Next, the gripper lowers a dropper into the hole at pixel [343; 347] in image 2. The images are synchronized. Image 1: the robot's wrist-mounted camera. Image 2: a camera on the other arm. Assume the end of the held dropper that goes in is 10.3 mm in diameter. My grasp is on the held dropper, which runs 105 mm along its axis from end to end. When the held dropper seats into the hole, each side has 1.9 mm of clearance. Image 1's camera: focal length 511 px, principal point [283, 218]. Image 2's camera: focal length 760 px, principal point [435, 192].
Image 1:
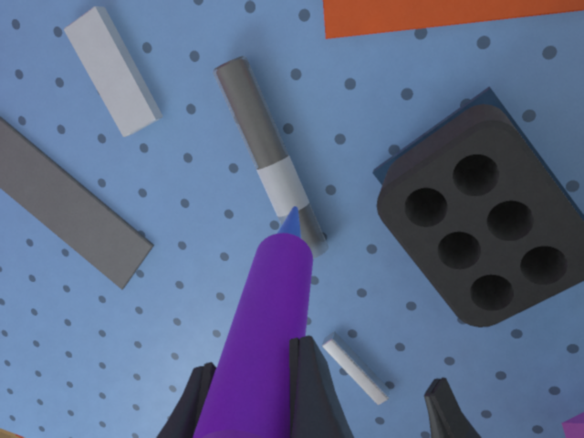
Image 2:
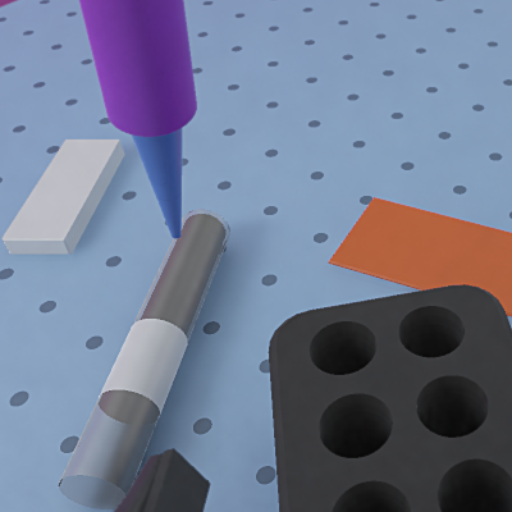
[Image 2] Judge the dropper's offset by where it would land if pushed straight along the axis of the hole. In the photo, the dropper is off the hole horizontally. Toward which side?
The left side
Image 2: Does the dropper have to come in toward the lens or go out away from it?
in
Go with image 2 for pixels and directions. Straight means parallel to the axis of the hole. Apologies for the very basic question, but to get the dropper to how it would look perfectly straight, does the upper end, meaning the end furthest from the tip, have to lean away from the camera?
Yes
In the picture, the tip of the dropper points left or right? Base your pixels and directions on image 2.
left
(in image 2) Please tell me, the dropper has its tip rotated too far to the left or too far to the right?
Too far to the left.
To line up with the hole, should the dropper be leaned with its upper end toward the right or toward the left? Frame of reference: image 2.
Its upper end should be leaned toward the left.
